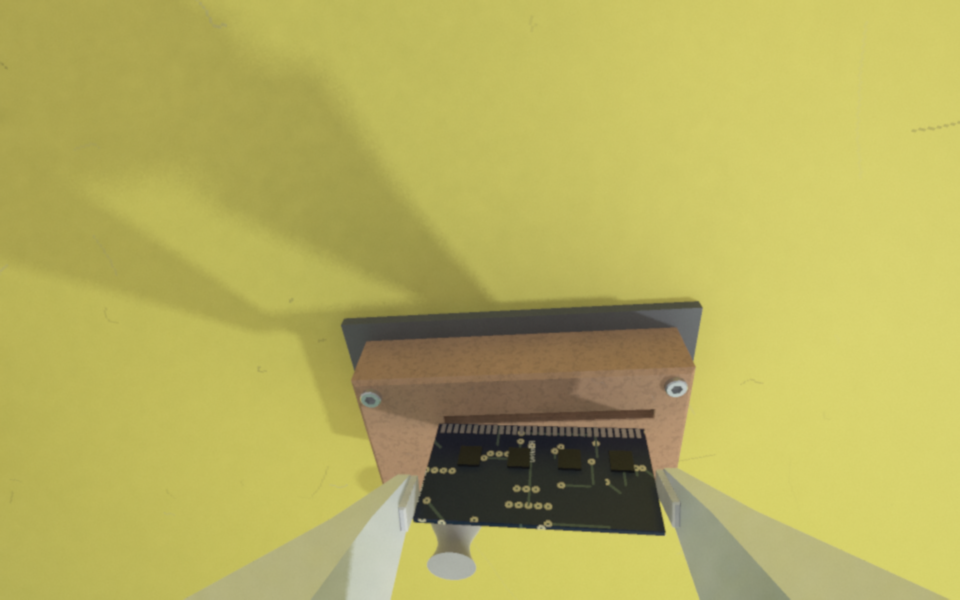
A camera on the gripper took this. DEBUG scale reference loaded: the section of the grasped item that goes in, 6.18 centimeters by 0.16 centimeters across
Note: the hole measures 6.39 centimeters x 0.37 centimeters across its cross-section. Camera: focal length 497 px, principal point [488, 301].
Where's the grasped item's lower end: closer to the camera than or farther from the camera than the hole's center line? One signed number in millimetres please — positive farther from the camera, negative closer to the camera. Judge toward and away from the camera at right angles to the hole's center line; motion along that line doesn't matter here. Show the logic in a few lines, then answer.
Leading end at [538, 427], hole at [547, 417]
Gap along the axis ≈ 2.5 mm
Pushed straight in, it lands at [538, 421]
Its miss has a component of 2.9 px farther from the camera
Scale that way ≈ 2.33 px/mm
Offset = 2.9 / 2.33 = 1.2 mm
Answer: 1.2
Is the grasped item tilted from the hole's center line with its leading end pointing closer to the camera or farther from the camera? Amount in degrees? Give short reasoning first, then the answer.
Leading end at [538, 427]
30 mm back along its center line: [535, 513]
If it were straight, that would be at [544, 516]
The difference has a component of 2.9 px closer to the camera
At about 2.43 px/mm, that's 2.9 / 2.43 = 1.2 mm
Its tail end leans asin(1.2 / 30) = 2° that way, so its leading end points farther from the camera
Answer: Farther, 2°
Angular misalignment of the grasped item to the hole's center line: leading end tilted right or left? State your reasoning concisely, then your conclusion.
Leading end at [538, 427]
30 mm back along its center line: [535, 513]
If it were straight, that would be at [544, 516]
The difference has a component of 9.0 px left
At about 3.97 px/mm, that's 9.0 / 3.97 = 2.3 mm
Its tail end leans asin(2.3 / 30) = 4° that way, so its leading end points right
Answer: Right
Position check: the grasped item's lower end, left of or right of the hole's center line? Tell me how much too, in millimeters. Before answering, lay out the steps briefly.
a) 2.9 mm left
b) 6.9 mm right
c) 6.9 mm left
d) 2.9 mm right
Leading end at [538, 427], hole at [547, 417]
Gap along the axis ≈ 2.5 mm
Pushed straight in, it lands at [538, 421]
Its miss has a component of 9.4 px left
Scale that way ≈ 3.27 px/mm
Offset = 9.4 / 3.27 = 2.9 mm
Answer: a
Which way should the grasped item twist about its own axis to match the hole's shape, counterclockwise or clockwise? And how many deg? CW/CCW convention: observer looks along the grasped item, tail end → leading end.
0°
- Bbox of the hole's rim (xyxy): [443, 409, 654, 425]
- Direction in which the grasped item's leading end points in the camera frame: [0.12, -0.51, 0.85]
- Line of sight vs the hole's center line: 46°
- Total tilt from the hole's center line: 5°
